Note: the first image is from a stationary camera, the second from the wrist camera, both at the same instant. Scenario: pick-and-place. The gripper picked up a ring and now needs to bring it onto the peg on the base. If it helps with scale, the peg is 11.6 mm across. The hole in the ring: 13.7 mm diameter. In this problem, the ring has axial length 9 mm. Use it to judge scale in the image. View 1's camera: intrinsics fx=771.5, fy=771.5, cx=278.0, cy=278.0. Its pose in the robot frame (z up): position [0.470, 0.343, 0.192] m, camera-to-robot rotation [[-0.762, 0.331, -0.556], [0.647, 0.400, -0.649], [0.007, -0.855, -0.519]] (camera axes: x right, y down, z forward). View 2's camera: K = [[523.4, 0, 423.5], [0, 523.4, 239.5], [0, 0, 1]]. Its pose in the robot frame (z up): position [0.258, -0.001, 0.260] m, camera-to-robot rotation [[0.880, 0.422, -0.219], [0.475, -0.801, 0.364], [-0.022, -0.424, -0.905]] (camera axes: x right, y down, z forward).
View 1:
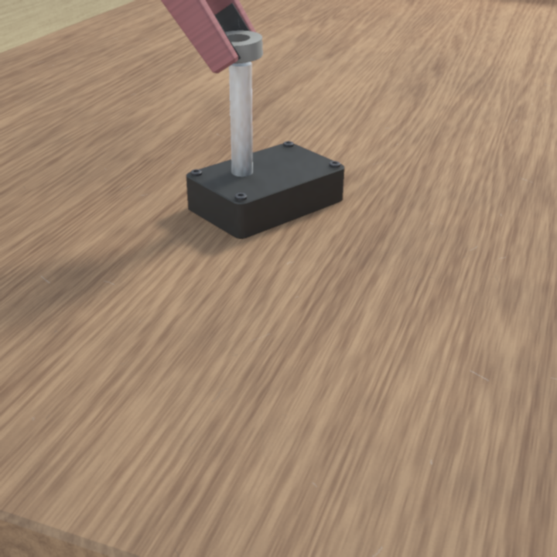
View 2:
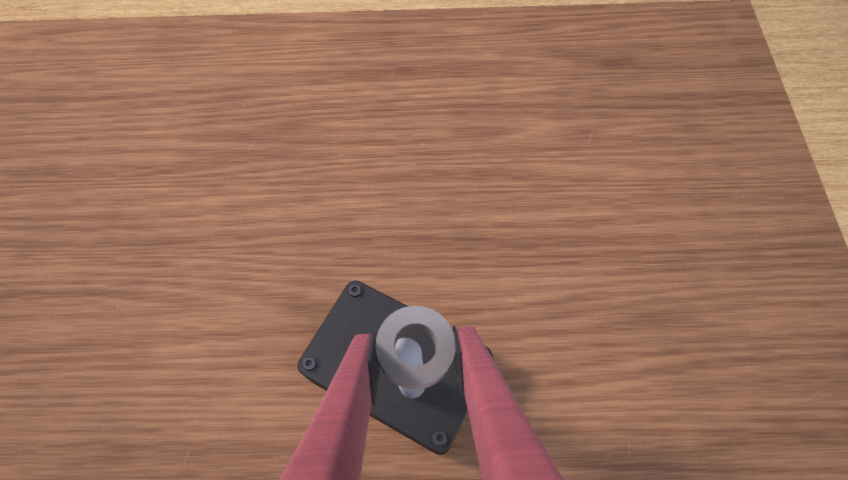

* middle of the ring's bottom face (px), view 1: [237, 55]
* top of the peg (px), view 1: [240, 63]
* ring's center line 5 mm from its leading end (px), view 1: [237, 45]
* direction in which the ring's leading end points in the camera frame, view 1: [0.03, 0.83, 0.55]
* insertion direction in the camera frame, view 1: [-0.01, 0.85, 0.52]
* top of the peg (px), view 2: [405, 354]
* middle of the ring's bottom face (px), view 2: [415, 350]
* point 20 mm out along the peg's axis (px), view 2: [401, 339]
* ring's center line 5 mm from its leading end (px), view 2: [415, 347]
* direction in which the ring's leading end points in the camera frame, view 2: [-0.03, 0.40, 0.91]
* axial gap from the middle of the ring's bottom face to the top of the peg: 4.9 mm
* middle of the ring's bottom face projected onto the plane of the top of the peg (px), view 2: [415, 353]
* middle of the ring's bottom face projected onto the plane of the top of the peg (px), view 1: [237, 65]
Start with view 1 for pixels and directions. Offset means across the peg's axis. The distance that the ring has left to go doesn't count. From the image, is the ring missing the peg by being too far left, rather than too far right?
Yes
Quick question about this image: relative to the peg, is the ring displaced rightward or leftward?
It's displaced leftward.
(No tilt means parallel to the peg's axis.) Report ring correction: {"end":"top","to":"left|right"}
{"end":"top","to":"right"}
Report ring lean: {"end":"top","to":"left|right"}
{"end":"top","to":"left"}
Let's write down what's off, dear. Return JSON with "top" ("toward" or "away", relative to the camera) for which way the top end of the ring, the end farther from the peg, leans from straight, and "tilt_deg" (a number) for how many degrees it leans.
{"top": "toward", "tilt_deg": 2.3}
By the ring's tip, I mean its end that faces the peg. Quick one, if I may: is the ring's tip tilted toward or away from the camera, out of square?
Away
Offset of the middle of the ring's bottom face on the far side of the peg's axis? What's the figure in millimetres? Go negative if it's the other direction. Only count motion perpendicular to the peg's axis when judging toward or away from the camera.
-3.5
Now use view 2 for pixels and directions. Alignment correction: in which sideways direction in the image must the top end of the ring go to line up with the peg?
Left
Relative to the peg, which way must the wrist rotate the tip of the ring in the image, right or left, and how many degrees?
Right, 3.1 degrees
